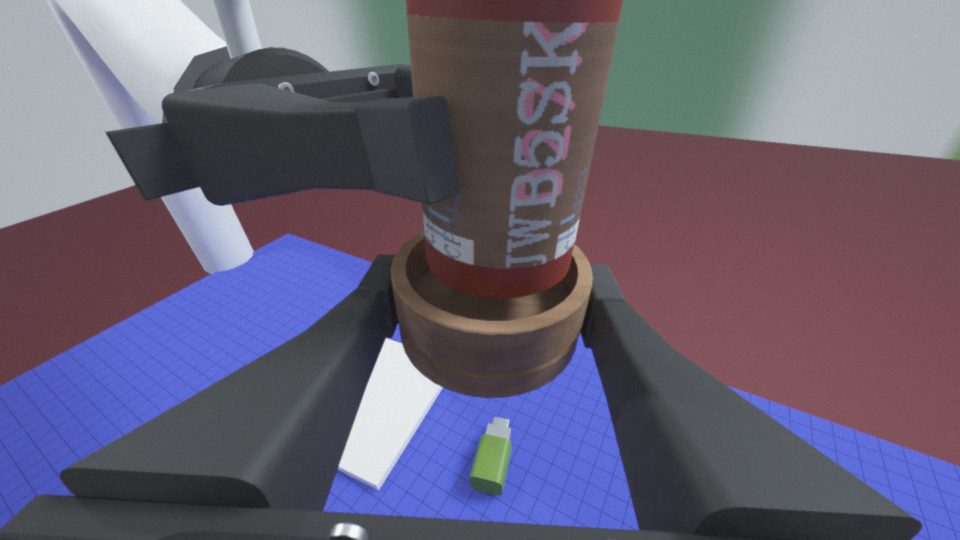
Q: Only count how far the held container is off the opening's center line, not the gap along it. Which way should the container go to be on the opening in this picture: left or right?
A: left
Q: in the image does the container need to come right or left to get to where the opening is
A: left
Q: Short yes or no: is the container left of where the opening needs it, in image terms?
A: No
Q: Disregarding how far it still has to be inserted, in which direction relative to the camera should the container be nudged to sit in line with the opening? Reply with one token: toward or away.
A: toward
